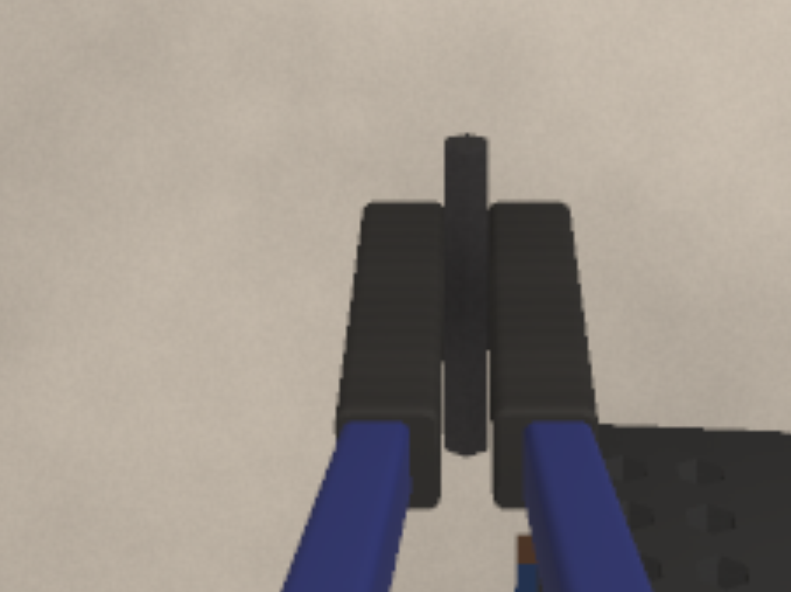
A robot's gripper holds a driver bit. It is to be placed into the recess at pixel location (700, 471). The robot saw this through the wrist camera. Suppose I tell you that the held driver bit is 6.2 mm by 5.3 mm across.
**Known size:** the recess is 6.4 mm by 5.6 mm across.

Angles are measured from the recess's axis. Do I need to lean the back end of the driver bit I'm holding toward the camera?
No.
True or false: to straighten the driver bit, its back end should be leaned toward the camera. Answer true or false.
false
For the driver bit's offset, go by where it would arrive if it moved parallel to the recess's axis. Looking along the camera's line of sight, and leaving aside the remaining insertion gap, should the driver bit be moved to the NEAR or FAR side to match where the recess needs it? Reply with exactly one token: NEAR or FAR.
FAR
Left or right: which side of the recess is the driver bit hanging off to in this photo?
left
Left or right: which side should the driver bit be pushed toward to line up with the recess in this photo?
right
